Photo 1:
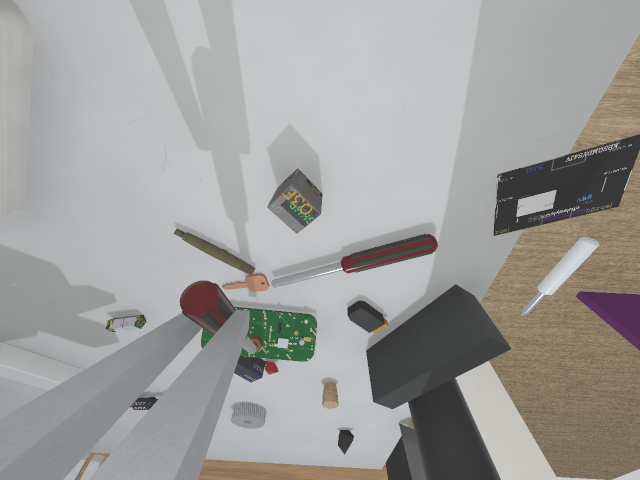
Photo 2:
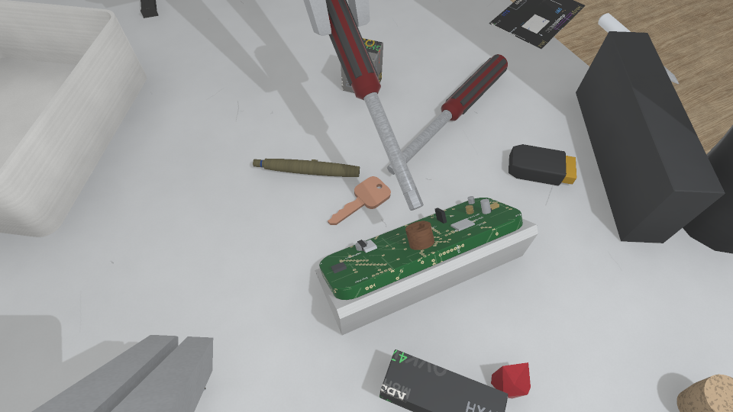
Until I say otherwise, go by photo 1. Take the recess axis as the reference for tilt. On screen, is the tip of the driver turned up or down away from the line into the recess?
down
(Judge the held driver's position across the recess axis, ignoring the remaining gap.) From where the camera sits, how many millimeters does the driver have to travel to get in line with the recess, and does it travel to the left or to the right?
2.0 mm, to the left
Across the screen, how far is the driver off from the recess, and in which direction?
2.0 mm to the right
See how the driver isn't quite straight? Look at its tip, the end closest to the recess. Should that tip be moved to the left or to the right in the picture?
Right
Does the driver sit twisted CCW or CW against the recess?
It sits twisted 11° CW.
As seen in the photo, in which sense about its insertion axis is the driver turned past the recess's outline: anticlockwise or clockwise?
clockwise
